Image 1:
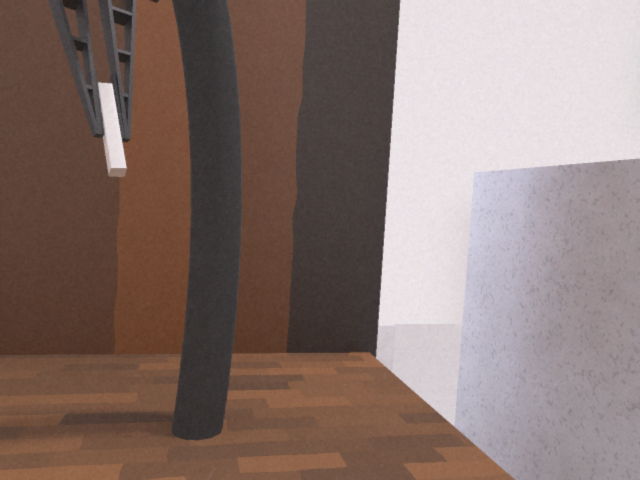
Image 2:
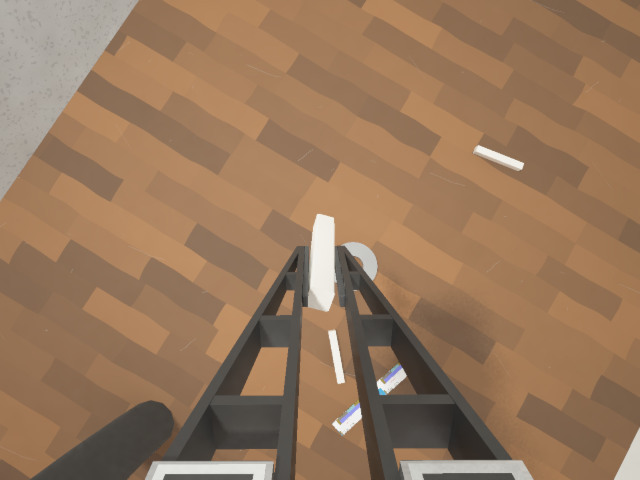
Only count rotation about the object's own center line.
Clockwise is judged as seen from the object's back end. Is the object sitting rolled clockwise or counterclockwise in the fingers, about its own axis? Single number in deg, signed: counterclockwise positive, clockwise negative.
-16
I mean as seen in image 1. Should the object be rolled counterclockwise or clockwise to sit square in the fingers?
clockwise
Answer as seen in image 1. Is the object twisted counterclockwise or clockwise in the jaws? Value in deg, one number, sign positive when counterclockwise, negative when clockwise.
16
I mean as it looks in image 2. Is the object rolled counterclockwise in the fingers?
no
